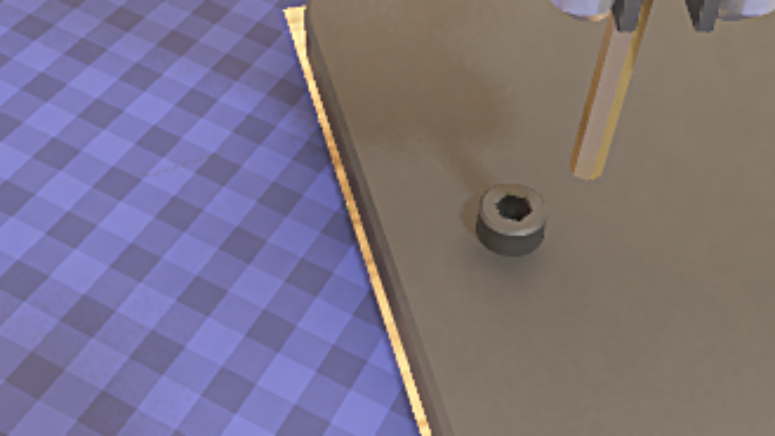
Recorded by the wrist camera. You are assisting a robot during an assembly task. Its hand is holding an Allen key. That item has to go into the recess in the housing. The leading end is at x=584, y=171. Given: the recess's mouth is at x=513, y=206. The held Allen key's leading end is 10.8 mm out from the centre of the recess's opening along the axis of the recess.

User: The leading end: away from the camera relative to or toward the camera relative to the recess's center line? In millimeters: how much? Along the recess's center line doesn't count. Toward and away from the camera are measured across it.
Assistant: 3.1 mm toward

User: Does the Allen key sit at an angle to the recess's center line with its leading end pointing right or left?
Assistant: left

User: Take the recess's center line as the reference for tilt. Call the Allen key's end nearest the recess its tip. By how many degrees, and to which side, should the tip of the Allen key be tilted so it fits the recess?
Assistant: 2.9° to the right

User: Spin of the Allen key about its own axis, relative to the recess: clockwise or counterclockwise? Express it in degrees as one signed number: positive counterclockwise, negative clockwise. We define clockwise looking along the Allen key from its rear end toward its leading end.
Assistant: -7.9

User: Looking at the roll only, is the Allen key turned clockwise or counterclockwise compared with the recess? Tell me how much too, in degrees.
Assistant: 7.9° clockwise

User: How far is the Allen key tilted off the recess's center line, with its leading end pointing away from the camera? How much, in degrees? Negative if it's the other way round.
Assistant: -7.6

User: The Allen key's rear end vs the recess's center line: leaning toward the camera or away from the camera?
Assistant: away

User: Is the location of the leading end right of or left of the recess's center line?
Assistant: right

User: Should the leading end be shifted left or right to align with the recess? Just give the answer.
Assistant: left
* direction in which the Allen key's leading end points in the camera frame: [-0.08, 0.76, 0.64]
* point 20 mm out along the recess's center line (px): x=534, y=71
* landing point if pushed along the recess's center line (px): x=569, y=239
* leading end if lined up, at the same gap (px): x=524, y=138
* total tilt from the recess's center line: 8.1°
